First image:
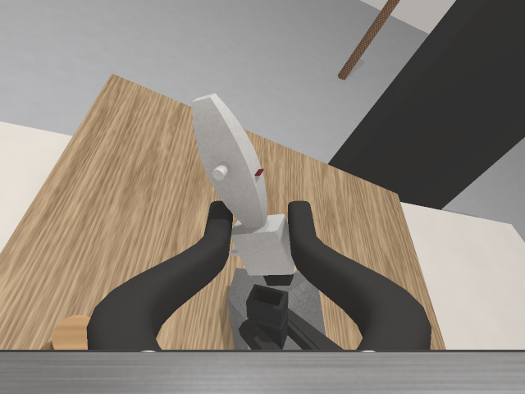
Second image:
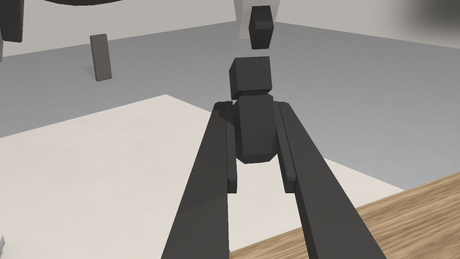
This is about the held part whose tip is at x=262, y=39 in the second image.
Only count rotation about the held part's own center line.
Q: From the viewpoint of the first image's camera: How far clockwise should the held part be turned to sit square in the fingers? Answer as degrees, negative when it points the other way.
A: -21
